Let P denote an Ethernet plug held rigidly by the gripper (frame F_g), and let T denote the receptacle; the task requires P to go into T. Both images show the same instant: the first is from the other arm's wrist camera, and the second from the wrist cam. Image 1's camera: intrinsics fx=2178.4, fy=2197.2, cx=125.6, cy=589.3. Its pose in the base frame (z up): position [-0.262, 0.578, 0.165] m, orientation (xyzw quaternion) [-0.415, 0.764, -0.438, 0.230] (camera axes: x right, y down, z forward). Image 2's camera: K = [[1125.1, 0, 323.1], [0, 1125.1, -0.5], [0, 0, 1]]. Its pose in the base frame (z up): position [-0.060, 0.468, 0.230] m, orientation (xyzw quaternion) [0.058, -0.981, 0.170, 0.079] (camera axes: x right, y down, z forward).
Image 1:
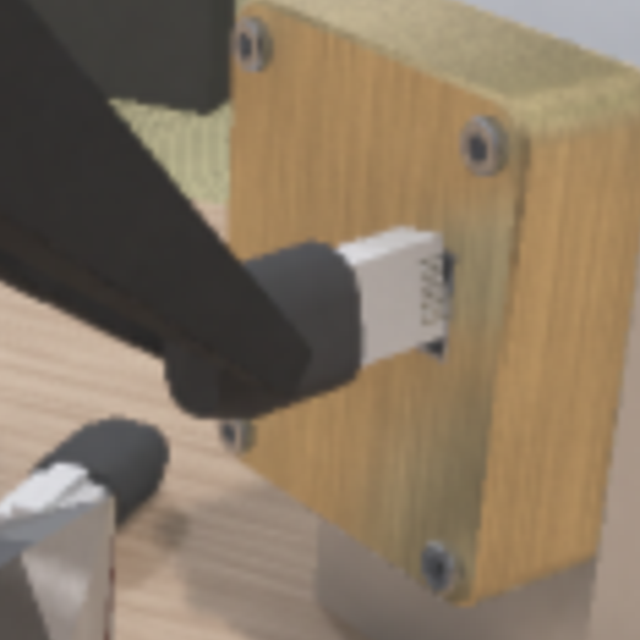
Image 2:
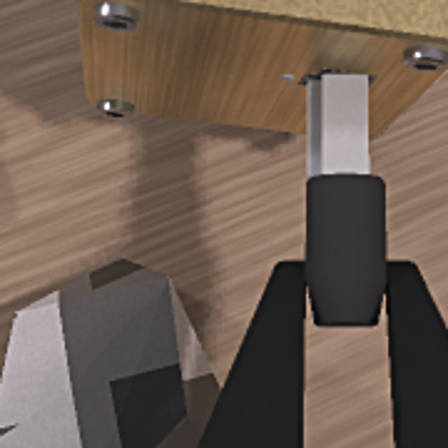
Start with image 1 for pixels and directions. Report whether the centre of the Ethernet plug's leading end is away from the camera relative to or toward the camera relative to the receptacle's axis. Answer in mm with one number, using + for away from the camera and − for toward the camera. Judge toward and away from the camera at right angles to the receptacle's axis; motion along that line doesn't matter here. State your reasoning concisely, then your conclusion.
Image 1: tip at (425, 280), receptacle at (427, 297)
Image 2: tip at (344, 83), receptacle at (342, 84)
Let g be the gap along the axis, d the offset away from image 1's camera, and s the offset downward in image 1
s ≈ -1.9 mm
In image 1 it looks -0.3 mm out along the axis: 0.79 g + 0.62 d = -0.3
In image 2 it looks 0.3 mm across the axis (right is positive): -0.94 d + 0.34 s = 0.3
Solving: g = 0.4 mm, d = -1.0 mm
Final answer: -1.0
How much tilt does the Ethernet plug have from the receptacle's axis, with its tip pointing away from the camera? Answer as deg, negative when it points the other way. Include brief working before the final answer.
Tip at (425, 280)
30 mm back along its center line: (225, 348)
If it were straight, that would be at (210, 338)
The difference has a component of 11.4 px toward the camera
At about 5.06 px/mm, that's 11.4 / 5.06 = 2.3 mm
Its back end leans asin(2.3 / 30) = 4° that way, so its tip points away from the camera
Final answer: 4
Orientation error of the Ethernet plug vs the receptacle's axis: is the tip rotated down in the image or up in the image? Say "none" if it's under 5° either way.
none
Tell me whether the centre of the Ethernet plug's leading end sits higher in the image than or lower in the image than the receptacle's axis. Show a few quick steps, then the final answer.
Tip at (425, 280), receptacle at (427, 297)
Gap along the axis ≈ 0.5 mm
Pushed straight in, it lands at (428, 280)
Its miss has a component of 16.9 px up in the image
Scale that way ≈ 8.85 px/mm
Offset = 16.9 / 8.85 = 1.9 mm
Final answer: higher
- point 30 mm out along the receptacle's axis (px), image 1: (213, 356)
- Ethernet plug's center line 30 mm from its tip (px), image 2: (345, 287)
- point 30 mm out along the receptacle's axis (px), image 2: (325, 284)
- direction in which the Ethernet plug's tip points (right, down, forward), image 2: [0.00, -0.95, 0.33]
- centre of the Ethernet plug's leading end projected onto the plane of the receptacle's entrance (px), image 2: (344, 80)
